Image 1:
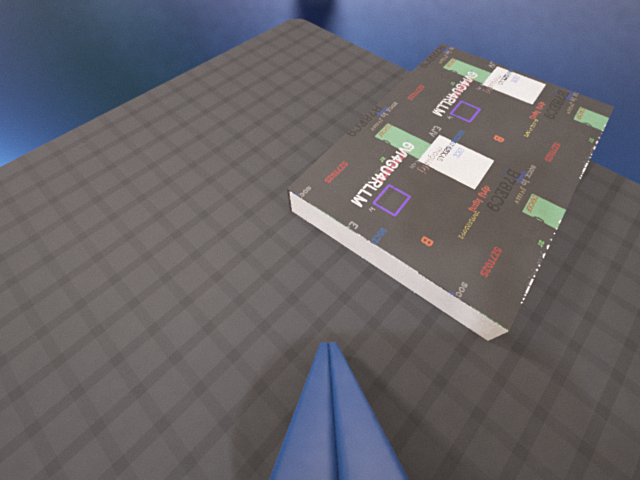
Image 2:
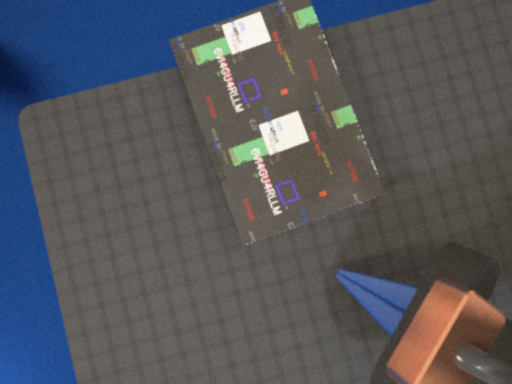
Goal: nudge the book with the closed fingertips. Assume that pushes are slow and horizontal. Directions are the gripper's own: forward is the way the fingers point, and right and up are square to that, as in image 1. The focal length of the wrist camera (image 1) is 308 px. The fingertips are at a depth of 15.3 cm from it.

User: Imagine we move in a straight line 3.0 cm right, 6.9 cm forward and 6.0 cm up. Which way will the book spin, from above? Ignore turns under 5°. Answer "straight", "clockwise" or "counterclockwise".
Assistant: clockwise

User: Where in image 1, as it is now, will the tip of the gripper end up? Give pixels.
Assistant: (369, 200)

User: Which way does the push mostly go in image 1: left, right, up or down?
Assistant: up

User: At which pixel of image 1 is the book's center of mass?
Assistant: (459, 156)

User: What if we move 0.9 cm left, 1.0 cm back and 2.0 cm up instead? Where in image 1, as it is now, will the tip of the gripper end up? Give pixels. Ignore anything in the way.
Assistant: (307, 328)
